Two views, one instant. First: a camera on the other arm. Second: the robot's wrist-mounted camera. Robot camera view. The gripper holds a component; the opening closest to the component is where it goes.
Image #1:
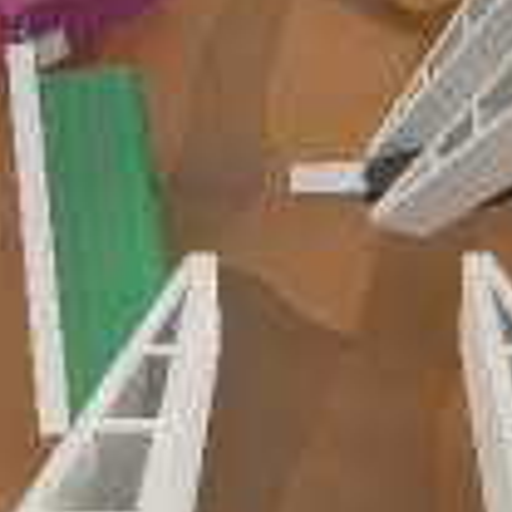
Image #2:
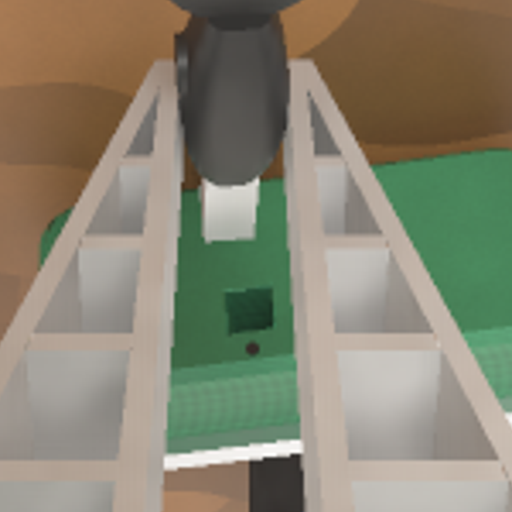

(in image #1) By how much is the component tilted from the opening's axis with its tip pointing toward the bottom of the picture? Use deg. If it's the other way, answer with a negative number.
-5
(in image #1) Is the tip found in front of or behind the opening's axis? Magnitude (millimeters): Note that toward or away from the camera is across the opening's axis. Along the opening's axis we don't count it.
in front, 1.6 mm
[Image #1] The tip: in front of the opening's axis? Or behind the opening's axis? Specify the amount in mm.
in front, 1.6 mm
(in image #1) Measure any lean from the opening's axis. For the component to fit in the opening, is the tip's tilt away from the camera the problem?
Yes
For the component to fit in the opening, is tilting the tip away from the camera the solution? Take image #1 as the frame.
No
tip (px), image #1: (291, 186)
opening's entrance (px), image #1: (156, 207)
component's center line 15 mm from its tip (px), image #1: (365, 183)
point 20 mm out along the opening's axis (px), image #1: (255, 193)
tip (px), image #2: (226, 219)
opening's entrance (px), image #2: (249, 309)
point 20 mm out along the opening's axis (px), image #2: (230, 238)
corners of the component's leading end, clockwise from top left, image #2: (200, 199), (248, 195), (253, 239), (204, 243)
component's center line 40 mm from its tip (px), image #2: (236, 41)
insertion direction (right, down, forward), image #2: [0.14, 0.57, 0.81]
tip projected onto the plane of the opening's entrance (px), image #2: (253, 318)
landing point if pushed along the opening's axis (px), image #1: (156, 205)
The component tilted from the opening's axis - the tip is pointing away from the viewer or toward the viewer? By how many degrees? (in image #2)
away, 7°
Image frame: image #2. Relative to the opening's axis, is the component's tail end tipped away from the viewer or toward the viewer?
toward
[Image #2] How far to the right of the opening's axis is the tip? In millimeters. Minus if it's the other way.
0.2
